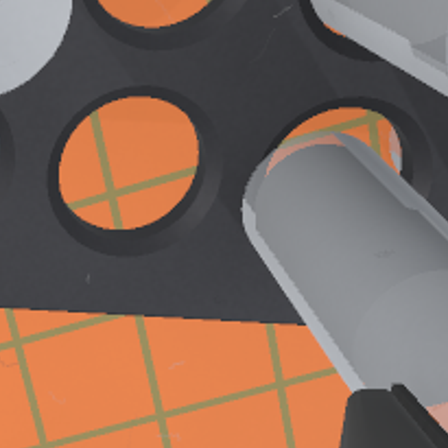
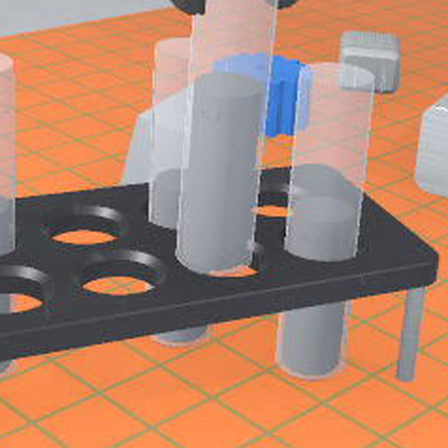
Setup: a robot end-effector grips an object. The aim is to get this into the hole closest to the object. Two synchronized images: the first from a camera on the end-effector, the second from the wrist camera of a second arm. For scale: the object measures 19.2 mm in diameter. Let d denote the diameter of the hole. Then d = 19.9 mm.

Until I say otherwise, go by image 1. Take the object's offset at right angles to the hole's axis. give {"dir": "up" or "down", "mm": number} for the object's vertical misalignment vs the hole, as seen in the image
{"dir": "down", "mm": 1.8}
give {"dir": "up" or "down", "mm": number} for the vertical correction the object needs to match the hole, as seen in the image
{"dir": "up", "mm": 1.8}
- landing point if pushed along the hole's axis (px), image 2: (213, 260)
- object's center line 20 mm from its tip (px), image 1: (355, 250)
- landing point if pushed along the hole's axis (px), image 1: (311, 197)
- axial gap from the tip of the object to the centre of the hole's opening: 0.6 mm
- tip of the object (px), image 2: (213, 258)
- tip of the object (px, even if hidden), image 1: (312, 198)
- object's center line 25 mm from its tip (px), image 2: (221, 169)
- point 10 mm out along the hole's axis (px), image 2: (226, 220)
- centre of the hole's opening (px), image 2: (224, 255)
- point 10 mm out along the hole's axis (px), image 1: (364, 205)
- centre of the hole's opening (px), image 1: (342, 184)
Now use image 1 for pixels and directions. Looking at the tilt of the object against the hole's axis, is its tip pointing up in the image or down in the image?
up
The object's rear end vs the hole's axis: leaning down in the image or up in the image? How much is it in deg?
2.8° down
